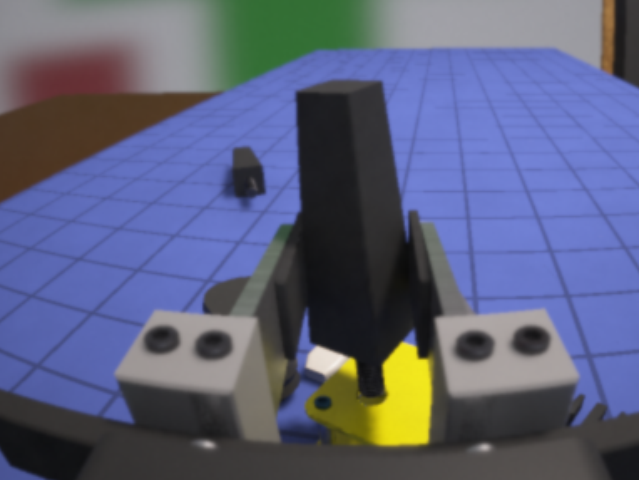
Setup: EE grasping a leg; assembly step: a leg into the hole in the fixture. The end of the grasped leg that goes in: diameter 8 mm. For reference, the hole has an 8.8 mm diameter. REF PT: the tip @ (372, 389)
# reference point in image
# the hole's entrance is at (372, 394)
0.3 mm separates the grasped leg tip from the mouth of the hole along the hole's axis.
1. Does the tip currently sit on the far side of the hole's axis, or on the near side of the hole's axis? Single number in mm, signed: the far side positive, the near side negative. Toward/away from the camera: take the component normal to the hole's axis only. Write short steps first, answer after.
Tip at (372, 389), hole at (372, 394)
Gap along the axis ≈ 0.3 mm
Pushed straight in, it lands at (372, 390)
Its miss has a component of 4.2 px to the far side
Scale that way ≈ 2.3 px/mm
Offset = 4.2 / 2.3 = 1.8 mm
So: 1.8

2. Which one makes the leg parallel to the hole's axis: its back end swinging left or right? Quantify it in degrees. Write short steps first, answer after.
Tip at (372, 389)
50 mm back along its center line: (355, 246)
If it were straight, that would be at (365, 246)
The difference has a component of 9.8 px left
At about 4.07 px/mm, that's 9.8 / 4.07 = 2.4 mm
Its back end leans asin(2.4 / 50) = 3° that way, so its tip points right
So: Right, 3°

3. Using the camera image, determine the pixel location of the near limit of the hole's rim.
(372, 405)

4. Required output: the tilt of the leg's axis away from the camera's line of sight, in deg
45°

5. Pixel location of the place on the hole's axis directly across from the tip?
(372, 393)
